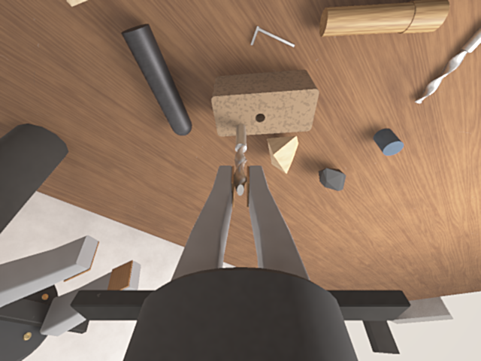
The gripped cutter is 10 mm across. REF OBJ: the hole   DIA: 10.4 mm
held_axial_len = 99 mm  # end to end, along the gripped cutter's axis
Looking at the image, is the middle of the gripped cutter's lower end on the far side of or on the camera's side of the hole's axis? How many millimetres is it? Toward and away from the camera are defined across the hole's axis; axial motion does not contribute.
Far side, 7.9 mm
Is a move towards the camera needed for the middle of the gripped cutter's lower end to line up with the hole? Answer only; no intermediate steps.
Yes
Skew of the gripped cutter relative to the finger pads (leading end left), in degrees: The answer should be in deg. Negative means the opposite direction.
0
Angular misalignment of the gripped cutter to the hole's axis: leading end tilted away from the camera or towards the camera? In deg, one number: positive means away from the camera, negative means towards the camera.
9
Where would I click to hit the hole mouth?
[260, 118]
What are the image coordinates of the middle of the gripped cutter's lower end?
[241, 127]
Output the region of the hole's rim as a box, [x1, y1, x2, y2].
[255, 113, 265, 122]
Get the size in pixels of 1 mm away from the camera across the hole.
0.9
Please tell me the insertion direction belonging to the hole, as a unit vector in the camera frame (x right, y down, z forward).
[0.00, -0.74, 0.67]
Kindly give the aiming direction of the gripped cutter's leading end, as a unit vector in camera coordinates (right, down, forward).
[0.01, -0.63, 0.78]
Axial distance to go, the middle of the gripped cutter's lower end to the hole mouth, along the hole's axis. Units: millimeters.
2.9 mm
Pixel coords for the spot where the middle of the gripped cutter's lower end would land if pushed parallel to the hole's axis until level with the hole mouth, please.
[241, 126]
